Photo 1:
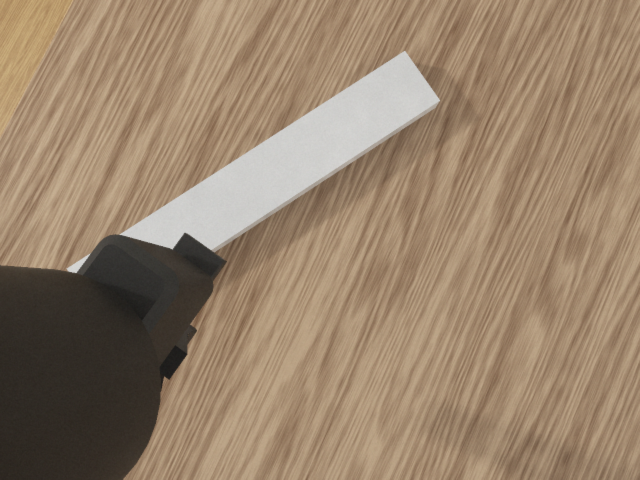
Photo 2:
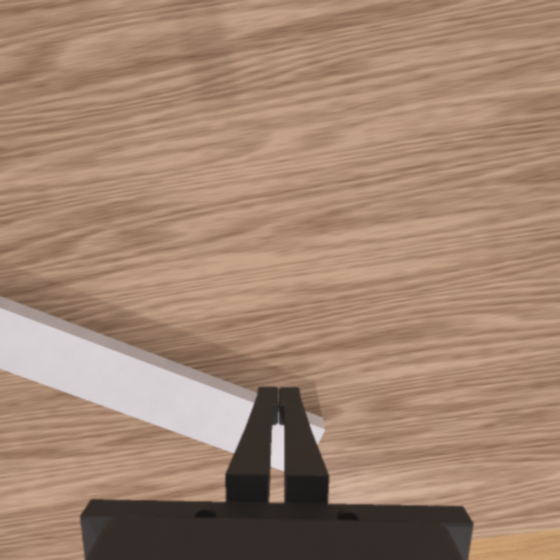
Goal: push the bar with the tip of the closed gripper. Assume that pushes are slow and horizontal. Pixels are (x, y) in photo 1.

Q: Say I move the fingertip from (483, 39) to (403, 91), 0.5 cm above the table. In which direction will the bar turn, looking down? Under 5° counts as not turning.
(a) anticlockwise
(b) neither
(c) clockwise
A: b
